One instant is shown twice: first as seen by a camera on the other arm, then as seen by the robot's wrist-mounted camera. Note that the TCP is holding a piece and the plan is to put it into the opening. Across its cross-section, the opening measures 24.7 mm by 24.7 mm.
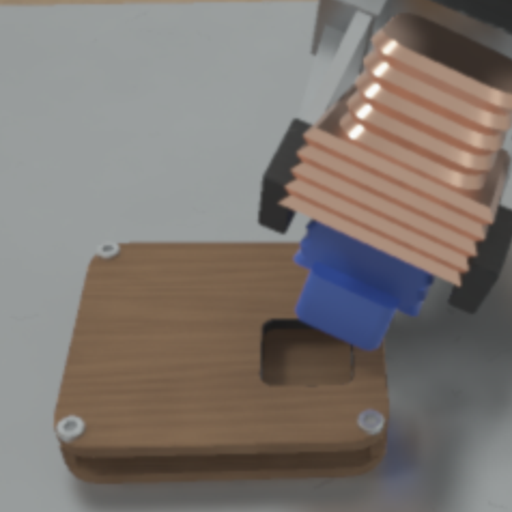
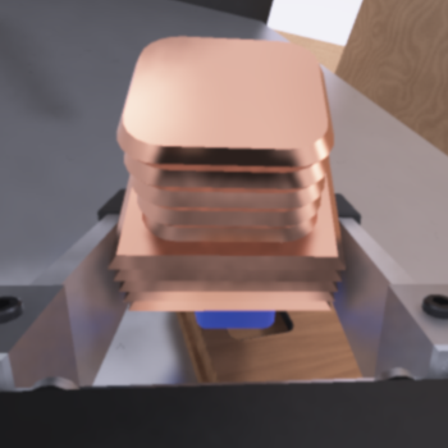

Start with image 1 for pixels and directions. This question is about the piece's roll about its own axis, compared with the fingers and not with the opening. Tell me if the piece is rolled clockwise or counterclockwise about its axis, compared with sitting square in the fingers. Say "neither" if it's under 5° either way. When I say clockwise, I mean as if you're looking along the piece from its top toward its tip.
neither

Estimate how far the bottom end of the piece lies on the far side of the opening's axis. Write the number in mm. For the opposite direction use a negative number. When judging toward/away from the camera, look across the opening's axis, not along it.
3.2

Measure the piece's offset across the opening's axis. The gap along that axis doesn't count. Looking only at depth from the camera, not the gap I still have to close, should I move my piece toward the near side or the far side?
Toward the near side.

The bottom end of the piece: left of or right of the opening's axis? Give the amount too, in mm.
right, 10.2 mm

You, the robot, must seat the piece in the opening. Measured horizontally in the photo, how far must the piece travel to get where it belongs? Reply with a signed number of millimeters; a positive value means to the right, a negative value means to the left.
-10.2 mm

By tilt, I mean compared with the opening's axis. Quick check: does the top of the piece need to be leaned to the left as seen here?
Yes.

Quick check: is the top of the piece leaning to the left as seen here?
No.

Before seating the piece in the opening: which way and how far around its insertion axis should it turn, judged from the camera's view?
counterclockwise 19.4°

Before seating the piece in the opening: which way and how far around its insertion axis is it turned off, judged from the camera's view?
clockwise 19.4°

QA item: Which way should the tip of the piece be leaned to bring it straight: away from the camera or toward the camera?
The tip should be leaned 11.4° away from the camera.

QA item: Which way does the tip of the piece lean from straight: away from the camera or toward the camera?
The tip leans 11.4° toward the camera.
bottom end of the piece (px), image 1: (344, 315)
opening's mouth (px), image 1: (306, 350)
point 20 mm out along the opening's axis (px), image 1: (306, 299)
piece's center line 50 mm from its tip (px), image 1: (412, 157)
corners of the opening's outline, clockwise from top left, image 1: (263, 319), (349, 318), (353, 383), (261, 385)
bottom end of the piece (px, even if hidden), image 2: (236, 295)
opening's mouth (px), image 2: (252, 307)
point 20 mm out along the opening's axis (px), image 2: (268, 267)
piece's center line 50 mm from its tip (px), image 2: (233, 192)
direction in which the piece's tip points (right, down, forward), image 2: [-0.07, 0.58, 0.81]
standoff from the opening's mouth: 10.9 mm
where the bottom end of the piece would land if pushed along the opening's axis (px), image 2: (228, 317)
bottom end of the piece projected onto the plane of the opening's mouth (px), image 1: (343, 342)

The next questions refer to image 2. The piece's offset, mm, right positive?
-6.7 mm

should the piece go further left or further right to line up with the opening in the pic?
further right

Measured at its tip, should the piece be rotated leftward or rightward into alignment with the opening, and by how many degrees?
Leftward, 9.4°
